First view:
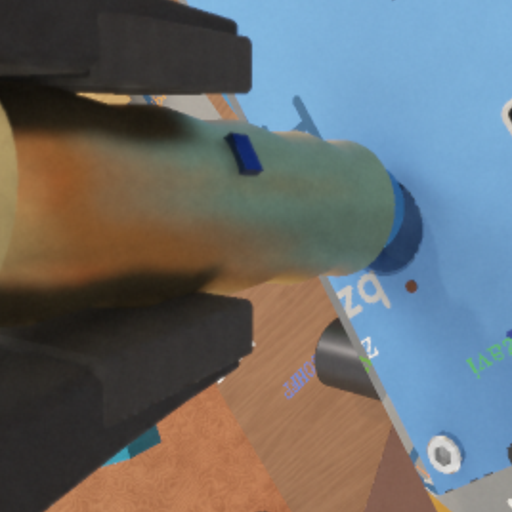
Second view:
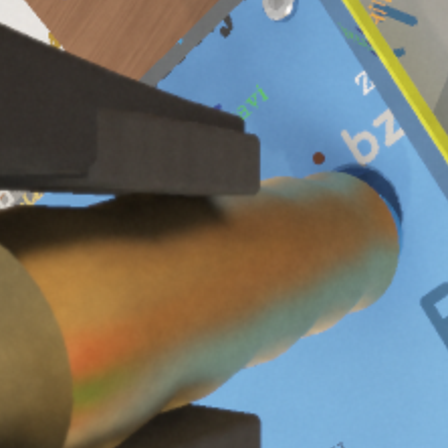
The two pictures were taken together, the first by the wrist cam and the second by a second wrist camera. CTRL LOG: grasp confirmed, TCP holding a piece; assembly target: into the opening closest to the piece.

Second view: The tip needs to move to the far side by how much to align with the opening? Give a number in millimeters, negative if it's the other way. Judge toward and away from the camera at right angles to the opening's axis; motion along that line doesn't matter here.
2
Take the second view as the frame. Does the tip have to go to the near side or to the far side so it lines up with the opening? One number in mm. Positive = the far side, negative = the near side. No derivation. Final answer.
2
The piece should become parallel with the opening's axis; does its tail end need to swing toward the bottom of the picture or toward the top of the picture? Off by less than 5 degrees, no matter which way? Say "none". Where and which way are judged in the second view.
Up
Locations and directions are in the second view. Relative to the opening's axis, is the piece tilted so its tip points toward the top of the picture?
Yes
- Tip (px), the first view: [366, 207]
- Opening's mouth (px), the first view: [379, 225]
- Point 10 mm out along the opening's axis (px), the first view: [341, 235]
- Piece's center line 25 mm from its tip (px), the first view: [255, 205]
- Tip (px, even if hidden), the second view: [361, 234]
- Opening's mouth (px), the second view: [354, 215]
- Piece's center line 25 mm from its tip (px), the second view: [261, 266]
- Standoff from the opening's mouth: 1 mm
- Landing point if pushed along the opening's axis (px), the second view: [364, 234]
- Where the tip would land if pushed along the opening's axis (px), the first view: [370, 206]
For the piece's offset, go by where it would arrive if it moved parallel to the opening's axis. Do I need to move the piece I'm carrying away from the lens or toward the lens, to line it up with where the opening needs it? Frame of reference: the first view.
I need to move it toward the lens.
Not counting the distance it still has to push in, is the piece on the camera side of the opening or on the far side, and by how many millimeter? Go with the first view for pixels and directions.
On the far side, 1 mm.
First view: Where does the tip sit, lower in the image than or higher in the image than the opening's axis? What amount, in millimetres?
3 mm higher
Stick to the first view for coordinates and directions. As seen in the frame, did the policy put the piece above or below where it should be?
Above
